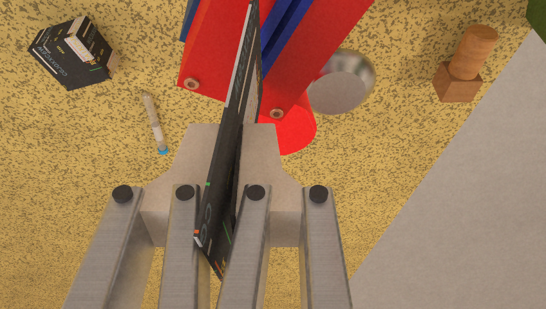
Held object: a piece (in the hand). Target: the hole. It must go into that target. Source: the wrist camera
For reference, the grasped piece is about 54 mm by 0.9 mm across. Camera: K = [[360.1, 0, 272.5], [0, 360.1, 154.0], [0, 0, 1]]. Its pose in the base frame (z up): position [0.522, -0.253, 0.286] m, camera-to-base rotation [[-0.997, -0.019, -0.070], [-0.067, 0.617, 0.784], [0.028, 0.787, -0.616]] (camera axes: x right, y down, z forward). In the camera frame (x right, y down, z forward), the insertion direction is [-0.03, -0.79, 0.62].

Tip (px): x=259, y=43
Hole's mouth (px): x=273, y=39
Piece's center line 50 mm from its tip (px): x=237, y=154
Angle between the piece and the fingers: 15.7 degrees
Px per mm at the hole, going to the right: 2.5
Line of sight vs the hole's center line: 34.3 degrees
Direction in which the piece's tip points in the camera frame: [0.12, -0.85, 0.51]
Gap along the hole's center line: 3.4 mm
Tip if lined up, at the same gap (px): x=273, y=45
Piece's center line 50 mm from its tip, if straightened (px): x=260, y=143
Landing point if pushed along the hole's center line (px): x=259, y=38
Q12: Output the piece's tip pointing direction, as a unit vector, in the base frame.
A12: [-0.14, -0.13, -0.98]
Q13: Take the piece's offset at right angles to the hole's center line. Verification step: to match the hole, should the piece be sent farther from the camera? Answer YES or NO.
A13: YES
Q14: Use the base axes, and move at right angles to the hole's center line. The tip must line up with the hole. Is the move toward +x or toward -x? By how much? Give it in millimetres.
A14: -x, 5.3 mm
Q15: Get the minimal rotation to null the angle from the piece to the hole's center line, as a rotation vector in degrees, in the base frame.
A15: [7, -8, 0]
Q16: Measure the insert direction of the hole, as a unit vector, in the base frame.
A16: [0.00, 0.00, -1.00]
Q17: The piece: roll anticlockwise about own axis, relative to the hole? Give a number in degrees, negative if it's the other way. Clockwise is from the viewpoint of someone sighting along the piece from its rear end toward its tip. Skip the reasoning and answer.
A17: 27.6
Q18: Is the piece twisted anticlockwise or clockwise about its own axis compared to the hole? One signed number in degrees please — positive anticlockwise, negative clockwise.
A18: 27.6
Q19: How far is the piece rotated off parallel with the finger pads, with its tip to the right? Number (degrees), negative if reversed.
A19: 6.8
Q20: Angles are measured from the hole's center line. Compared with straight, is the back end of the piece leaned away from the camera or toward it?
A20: Away from the camera
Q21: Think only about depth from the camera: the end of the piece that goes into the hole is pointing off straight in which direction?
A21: Toward the camera
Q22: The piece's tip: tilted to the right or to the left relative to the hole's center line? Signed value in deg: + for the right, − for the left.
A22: 8.5
